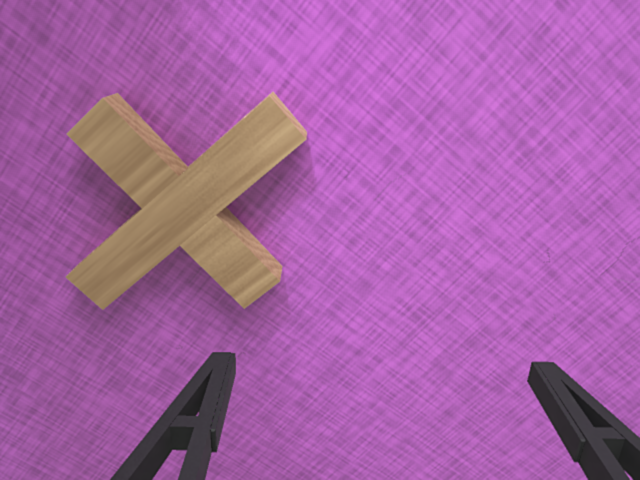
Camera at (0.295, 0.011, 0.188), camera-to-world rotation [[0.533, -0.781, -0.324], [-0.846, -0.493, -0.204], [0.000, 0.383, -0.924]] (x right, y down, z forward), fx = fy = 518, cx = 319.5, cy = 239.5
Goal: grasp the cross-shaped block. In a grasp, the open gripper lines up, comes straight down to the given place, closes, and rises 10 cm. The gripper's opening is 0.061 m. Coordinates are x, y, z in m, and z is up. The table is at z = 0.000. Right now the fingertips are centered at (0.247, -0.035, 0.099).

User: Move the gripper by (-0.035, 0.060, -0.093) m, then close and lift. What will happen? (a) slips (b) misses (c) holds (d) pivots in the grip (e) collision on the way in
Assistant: c
